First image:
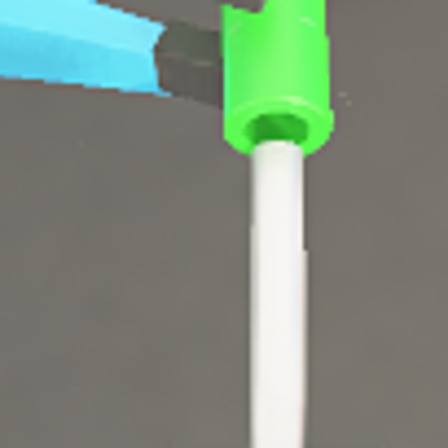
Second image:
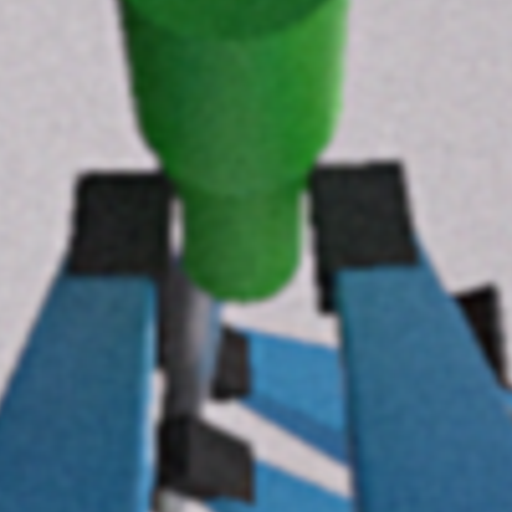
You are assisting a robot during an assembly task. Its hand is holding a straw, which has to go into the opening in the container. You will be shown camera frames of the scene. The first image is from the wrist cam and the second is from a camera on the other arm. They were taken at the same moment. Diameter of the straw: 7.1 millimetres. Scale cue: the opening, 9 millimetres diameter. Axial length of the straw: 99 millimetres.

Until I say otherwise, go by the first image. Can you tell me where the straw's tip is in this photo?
[277, 153]
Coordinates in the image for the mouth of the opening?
[277, 131]
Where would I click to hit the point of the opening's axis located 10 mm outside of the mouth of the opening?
[279, 193]
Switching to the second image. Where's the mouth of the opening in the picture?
[242, 251]
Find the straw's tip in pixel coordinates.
[204, 255]
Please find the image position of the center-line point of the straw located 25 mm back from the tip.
[192, 339]
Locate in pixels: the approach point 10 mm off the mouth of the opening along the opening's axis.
[243, 286]
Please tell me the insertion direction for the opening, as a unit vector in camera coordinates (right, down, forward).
[-0.10, -0.47, -0.88]
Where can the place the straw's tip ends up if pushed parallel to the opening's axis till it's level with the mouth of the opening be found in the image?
[204, 253]
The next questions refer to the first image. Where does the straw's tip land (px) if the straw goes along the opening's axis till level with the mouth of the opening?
[277, 150]
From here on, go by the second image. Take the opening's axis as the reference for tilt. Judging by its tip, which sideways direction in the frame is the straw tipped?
Right
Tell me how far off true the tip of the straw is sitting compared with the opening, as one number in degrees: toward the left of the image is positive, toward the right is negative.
-6°
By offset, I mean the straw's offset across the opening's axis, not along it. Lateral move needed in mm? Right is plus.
4.6 mm
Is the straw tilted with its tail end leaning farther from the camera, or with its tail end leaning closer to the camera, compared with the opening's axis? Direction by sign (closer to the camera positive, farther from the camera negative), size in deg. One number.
1
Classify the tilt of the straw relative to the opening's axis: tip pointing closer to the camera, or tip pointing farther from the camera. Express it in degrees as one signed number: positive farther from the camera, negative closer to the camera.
1
